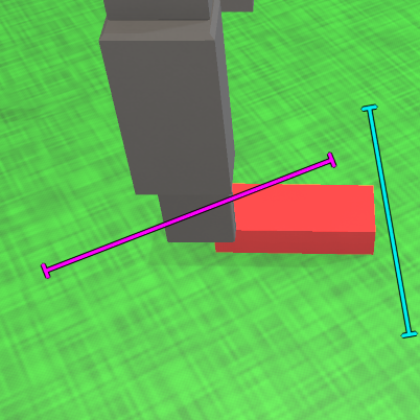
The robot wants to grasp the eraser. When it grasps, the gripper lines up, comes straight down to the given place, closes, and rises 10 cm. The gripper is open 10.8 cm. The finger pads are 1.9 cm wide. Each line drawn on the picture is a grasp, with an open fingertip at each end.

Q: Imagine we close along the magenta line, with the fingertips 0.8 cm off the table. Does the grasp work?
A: No.
